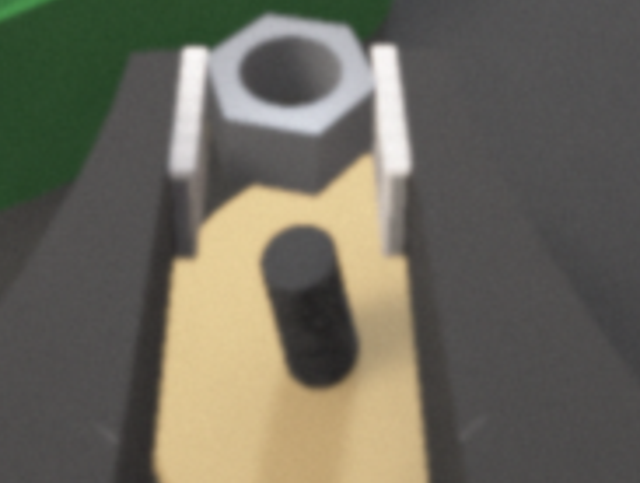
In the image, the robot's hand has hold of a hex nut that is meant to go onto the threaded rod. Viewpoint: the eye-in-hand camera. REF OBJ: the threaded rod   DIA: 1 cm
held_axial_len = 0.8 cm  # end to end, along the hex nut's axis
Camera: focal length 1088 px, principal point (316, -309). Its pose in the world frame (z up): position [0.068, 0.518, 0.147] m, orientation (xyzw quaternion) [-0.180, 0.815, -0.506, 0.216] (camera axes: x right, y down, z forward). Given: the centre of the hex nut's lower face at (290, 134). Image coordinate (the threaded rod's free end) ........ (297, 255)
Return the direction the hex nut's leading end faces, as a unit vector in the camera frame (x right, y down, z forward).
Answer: [-0.01, 0.93, 0.37]
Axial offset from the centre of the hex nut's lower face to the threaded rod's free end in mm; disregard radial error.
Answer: 25.0 mm
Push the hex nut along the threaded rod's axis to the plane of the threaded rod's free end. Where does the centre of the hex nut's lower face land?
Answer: (329, 294)
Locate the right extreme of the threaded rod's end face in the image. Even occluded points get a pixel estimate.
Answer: (335, 243)
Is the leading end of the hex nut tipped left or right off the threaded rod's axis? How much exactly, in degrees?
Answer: 11 deg left
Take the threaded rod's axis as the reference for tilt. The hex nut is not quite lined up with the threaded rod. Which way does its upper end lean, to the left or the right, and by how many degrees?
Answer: To the right, 11°
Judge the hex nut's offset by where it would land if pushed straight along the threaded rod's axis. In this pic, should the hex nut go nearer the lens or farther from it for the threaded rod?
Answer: Farther
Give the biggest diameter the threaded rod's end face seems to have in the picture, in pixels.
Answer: 81
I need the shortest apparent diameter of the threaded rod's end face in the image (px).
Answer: 67
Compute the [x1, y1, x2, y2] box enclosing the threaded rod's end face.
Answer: [259, 221, 336, 291]
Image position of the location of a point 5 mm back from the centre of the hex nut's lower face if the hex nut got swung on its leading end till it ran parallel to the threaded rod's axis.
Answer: (282, 98)
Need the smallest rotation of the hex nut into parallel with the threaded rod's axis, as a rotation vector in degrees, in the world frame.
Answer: [-7, 8, 0]
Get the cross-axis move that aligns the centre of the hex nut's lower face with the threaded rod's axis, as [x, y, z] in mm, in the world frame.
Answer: [6.2, -2.8, 0.0]
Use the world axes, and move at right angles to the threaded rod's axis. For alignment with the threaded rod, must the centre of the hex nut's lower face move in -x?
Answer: No
